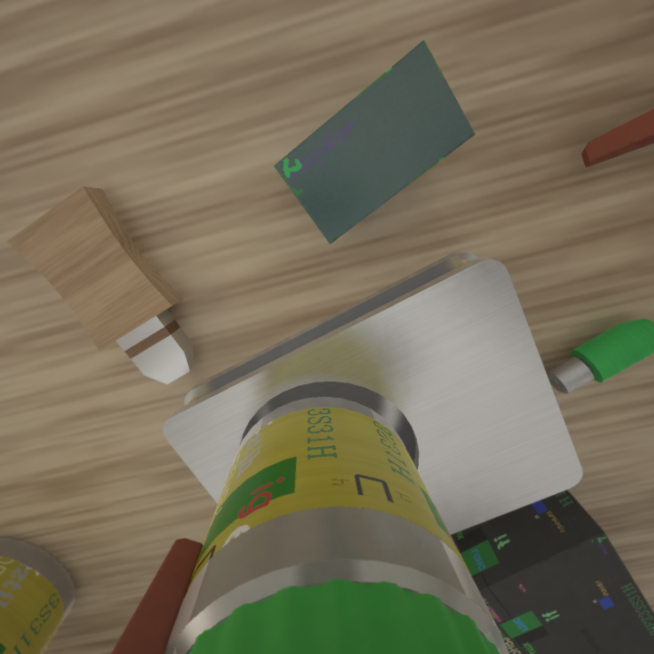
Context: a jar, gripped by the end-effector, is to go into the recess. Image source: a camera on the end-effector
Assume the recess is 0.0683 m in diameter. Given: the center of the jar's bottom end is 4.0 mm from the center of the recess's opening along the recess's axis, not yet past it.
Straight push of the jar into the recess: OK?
Not yet. Swing the jar's rear end 3 degrees left and 6 degrees away from the camera, pivoting on its leading end. Move the jar 2.7 mm right and 3.3 mm towards the camera. Then guide it straight in.
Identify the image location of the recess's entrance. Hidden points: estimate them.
(328, 462)
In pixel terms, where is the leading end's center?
(321, 477)
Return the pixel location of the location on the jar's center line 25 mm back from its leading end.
(325, 528)
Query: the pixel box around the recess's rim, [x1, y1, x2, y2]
[239, 381, 419, 531]
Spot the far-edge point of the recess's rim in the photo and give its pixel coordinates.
(328, 531)
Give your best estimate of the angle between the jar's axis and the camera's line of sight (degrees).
35
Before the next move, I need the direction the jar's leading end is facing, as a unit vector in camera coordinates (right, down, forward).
[-0.05, -0.20, 0.98]
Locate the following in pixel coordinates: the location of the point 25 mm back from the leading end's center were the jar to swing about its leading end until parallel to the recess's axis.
(320, 536)
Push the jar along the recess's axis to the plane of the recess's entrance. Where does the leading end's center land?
(321, 469)
